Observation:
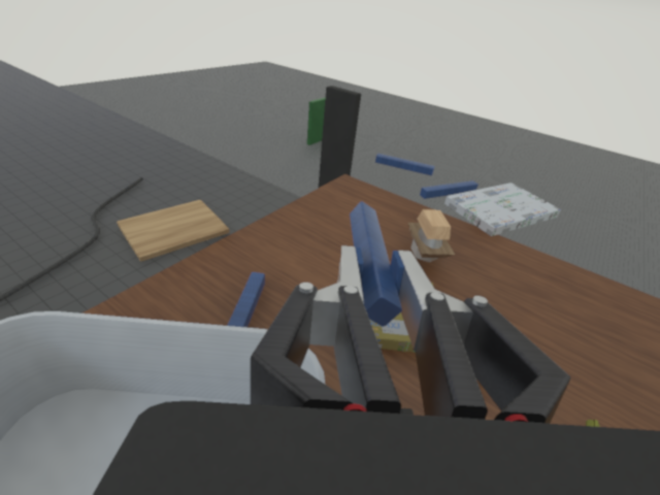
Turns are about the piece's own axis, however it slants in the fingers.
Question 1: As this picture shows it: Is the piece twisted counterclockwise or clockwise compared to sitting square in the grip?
clockwise
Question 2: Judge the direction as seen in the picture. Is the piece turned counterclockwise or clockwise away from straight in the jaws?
clockwise
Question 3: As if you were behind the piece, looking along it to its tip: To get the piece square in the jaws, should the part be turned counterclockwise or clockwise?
counterclockwise
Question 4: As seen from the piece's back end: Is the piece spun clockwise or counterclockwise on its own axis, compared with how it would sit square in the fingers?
clockwise
